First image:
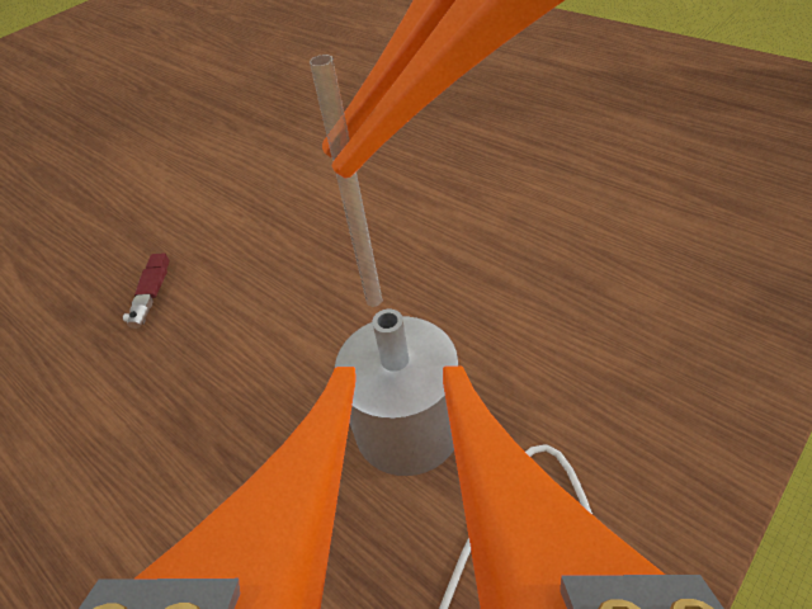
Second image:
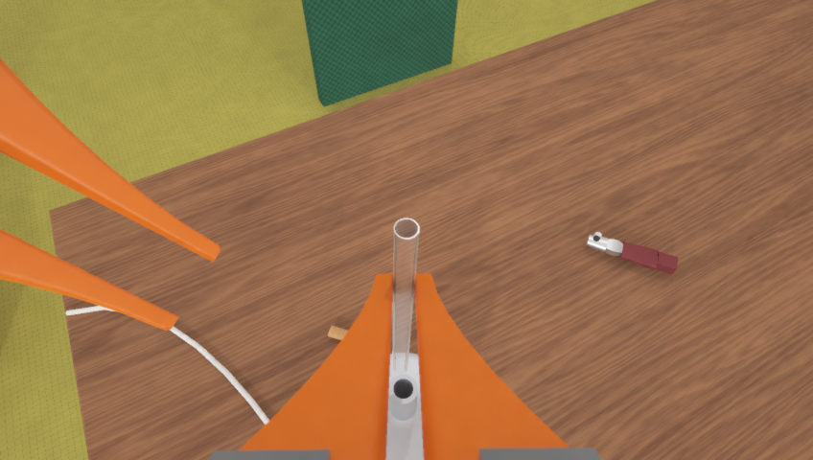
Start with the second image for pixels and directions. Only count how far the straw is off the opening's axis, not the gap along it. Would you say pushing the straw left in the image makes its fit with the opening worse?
Yes
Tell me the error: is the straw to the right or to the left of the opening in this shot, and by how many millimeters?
To the left, 1.6 millimeters
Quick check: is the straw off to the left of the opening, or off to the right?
It's off to the left.
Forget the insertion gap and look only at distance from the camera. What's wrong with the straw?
Too far from the camera.
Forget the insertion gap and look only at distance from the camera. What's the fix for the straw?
Move it toward the camera.
